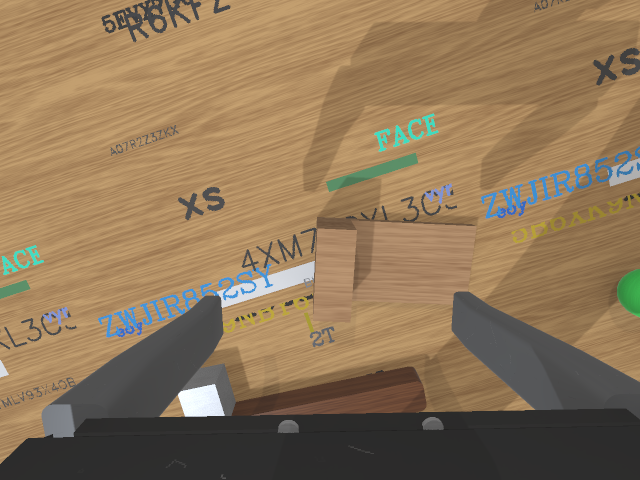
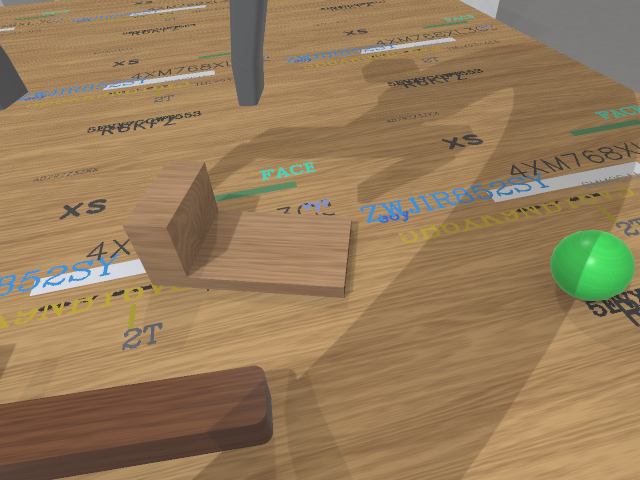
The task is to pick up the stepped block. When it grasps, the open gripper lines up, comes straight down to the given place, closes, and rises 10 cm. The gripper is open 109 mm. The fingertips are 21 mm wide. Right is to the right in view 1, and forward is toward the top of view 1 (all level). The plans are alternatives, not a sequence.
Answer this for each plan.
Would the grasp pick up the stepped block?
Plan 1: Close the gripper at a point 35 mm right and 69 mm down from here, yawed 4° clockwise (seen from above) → Yes
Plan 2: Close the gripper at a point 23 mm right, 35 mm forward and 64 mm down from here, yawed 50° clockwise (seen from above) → No
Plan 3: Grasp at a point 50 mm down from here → No
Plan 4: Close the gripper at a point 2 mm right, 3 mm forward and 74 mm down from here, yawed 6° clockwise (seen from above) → Yes
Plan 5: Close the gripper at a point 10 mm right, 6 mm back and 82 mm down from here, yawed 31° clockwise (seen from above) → Yes
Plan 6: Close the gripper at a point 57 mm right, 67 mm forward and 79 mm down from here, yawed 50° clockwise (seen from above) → No
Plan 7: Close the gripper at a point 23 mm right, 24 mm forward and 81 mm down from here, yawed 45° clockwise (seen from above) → No
